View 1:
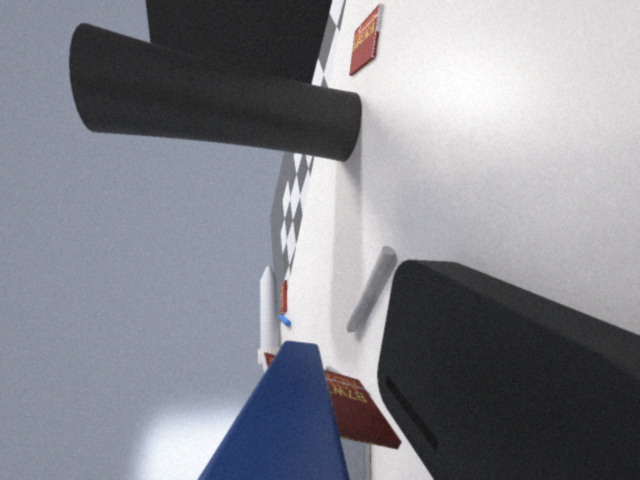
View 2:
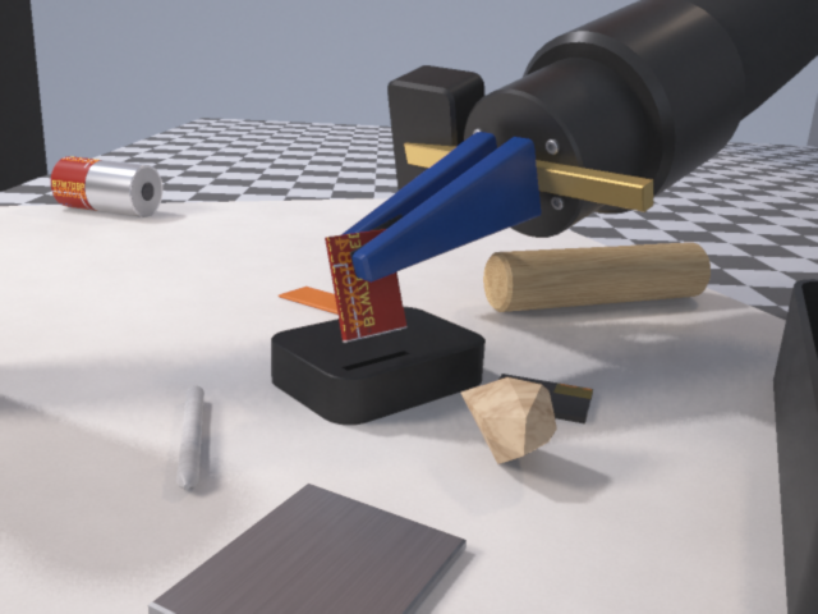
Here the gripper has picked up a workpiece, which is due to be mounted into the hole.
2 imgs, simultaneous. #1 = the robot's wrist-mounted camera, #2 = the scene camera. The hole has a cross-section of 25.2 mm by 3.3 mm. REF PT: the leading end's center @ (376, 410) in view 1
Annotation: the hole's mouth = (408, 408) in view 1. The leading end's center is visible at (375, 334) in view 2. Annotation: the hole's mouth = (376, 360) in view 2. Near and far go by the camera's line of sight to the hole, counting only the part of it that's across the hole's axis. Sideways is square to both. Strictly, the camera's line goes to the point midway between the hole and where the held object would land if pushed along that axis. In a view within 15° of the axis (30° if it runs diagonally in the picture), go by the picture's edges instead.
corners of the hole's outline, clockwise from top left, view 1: (387, 374), (438, 440), (436, 452), (385, 384)
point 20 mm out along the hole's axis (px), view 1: (340, 416)
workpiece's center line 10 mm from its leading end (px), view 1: (346, 402)
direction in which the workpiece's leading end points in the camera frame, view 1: [0.85, 0.39, 0.35]
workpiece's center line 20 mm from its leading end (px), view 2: (364, 271)
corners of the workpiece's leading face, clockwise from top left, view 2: (343, 342), (402, 328), (407, 327), (347, 342)
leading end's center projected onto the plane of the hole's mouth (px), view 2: (375, 361)
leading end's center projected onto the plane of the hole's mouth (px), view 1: (405, 406)

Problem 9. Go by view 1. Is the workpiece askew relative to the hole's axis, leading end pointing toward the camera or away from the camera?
away

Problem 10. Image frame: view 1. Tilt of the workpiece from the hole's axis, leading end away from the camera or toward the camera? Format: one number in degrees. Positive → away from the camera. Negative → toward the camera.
13.9

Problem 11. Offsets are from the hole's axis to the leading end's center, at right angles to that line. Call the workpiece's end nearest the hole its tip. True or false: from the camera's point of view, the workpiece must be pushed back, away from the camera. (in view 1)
False

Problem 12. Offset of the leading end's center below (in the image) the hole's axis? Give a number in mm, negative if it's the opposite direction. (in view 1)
0

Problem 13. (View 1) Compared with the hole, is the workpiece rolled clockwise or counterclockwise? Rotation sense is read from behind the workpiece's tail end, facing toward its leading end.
counterclockwise

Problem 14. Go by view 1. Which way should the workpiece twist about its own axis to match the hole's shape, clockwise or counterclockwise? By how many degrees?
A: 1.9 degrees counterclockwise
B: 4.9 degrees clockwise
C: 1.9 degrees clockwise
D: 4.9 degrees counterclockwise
C

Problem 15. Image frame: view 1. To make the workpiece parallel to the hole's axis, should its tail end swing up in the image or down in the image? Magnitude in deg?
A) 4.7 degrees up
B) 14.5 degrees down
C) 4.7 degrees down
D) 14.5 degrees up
B

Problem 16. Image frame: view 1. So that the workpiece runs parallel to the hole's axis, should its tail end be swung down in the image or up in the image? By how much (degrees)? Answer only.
down, 14.5 degrees
